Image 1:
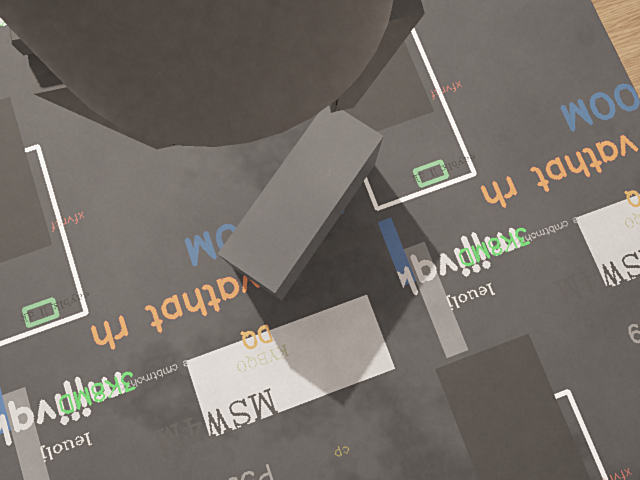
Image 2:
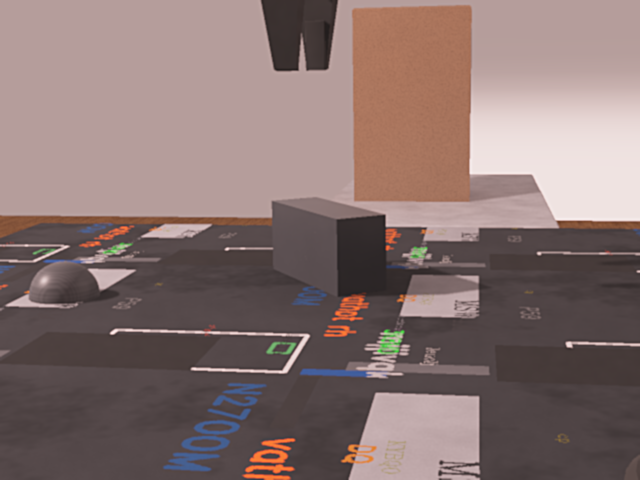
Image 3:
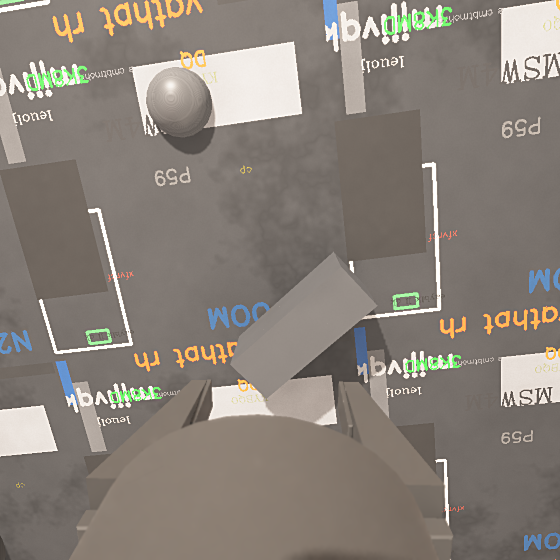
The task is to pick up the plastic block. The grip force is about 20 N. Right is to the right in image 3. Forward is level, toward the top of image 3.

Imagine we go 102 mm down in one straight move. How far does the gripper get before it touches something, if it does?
About 84 mm
